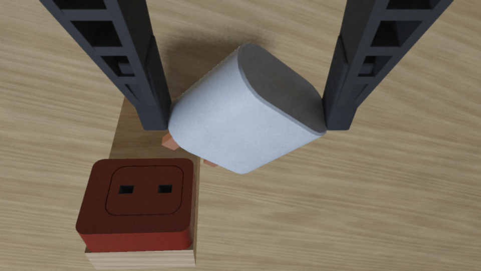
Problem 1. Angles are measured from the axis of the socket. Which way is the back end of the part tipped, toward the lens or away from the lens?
Toward the lens
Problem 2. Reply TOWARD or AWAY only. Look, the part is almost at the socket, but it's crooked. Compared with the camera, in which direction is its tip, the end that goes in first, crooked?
AWAY
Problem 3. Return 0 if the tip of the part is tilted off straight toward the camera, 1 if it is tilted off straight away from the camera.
1
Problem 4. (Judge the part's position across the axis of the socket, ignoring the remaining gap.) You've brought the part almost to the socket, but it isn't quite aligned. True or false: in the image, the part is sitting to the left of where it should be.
False
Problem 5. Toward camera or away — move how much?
22.4 mm away from the camera.
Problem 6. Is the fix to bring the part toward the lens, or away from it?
Away from the lens, 22.4 mm.
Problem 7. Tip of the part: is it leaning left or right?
Left.
